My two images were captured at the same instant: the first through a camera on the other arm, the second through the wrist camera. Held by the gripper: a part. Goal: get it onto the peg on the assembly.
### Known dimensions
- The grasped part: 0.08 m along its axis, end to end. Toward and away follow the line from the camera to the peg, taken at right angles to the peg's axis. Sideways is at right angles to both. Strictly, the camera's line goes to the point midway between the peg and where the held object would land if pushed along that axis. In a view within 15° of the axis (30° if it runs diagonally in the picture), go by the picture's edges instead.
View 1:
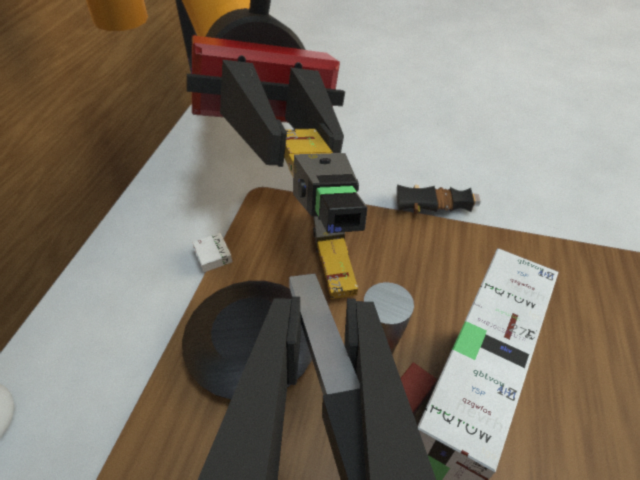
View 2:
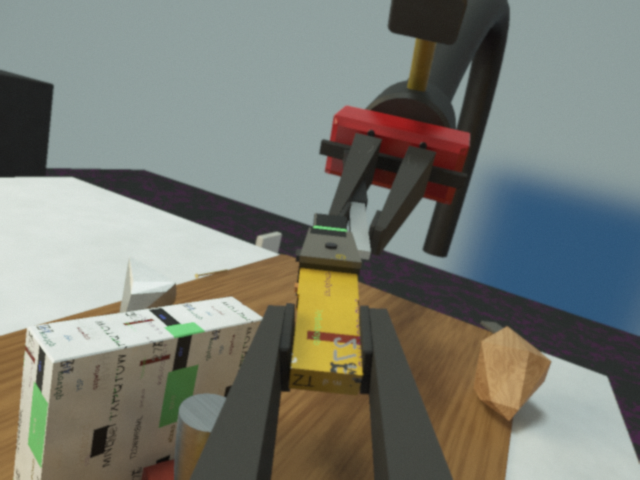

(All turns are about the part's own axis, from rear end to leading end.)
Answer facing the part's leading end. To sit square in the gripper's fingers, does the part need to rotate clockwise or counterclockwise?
clockwise
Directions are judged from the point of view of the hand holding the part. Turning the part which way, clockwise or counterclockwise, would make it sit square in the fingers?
counterclockwise
